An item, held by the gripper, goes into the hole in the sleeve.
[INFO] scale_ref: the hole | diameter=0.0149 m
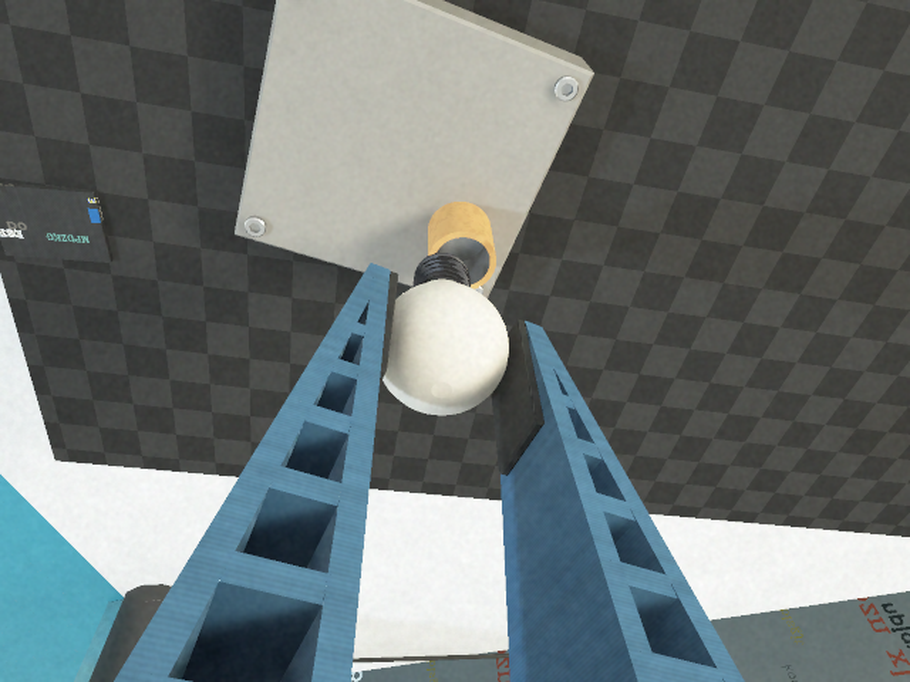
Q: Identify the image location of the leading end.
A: [442, 276]
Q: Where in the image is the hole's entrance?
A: [462, 262]
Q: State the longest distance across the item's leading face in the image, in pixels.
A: 54 px
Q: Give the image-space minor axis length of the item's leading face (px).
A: 47 px
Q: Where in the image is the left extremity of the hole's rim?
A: [434, 264]
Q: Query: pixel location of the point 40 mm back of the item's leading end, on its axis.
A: [441, 375]
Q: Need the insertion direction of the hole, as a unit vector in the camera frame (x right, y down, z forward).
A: [-0.04, -0.60, 0.80]
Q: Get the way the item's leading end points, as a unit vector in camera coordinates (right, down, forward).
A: [-0.02, -0.57, 0.82]
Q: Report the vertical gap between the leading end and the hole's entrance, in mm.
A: 11 mm
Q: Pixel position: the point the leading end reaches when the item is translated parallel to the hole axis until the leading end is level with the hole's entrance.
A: [441, 254]
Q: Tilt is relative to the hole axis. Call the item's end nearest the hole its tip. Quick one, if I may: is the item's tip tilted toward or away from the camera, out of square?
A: Away
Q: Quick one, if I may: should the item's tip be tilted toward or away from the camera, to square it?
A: Toward
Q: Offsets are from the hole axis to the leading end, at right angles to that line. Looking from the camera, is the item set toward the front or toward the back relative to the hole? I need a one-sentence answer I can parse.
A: It is set toward the front.
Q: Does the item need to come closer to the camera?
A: No.
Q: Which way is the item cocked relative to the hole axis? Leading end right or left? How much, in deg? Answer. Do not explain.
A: right, 1 degree
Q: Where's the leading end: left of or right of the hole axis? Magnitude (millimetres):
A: left, 5 mm
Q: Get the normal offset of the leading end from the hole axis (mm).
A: 6 mm
